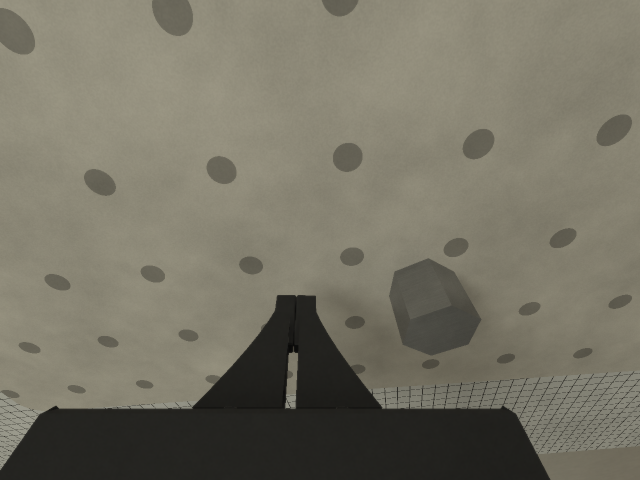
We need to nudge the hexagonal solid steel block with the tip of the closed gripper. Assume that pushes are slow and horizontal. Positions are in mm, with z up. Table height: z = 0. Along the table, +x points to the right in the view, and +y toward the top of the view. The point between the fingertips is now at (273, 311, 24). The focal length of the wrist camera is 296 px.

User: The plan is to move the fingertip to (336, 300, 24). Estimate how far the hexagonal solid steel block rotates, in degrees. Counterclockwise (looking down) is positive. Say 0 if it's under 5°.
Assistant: 0
